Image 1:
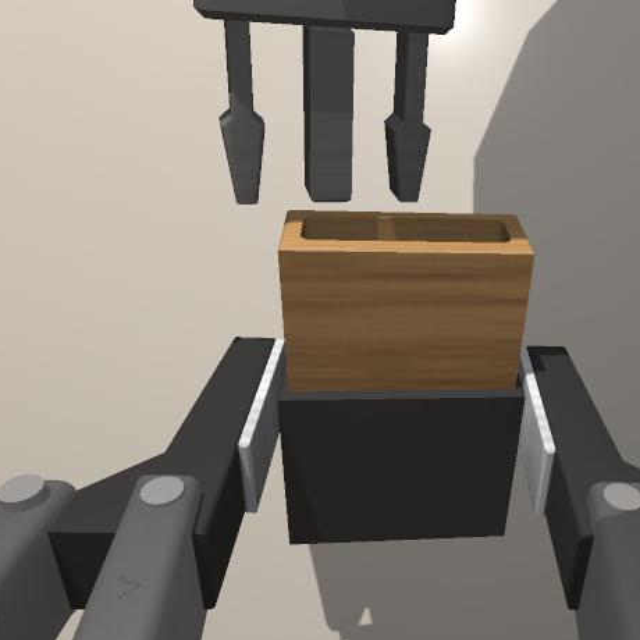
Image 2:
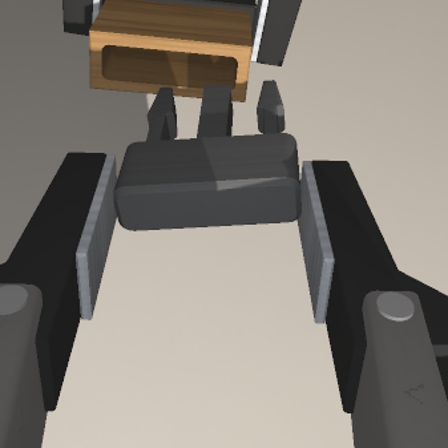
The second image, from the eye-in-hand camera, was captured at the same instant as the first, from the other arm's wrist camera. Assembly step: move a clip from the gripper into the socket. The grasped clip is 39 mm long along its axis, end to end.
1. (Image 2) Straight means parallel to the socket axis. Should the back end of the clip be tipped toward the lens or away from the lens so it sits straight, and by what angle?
Toward the lens, 4°
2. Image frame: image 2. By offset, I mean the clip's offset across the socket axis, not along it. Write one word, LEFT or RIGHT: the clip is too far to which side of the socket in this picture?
RIGHT
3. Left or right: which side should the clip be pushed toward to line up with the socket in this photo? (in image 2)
left
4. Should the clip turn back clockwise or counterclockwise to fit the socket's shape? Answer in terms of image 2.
clockwise
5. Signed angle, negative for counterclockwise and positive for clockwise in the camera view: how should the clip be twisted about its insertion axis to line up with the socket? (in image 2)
11°
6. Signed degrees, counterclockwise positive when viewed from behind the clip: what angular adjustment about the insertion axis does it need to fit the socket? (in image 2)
-11
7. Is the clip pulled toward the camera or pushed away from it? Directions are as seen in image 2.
pushed
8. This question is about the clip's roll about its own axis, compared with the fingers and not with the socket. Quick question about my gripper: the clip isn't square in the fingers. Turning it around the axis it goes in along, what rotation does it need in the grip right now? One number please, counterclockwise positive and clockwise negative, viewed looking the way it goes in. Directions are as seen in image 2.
-8°
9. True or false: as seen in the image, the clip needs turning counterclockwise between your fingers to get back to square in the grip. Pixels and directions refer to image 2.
False
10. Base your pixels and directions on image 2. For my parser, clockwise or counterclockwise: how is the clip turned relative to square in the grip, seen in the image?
counterclockwise
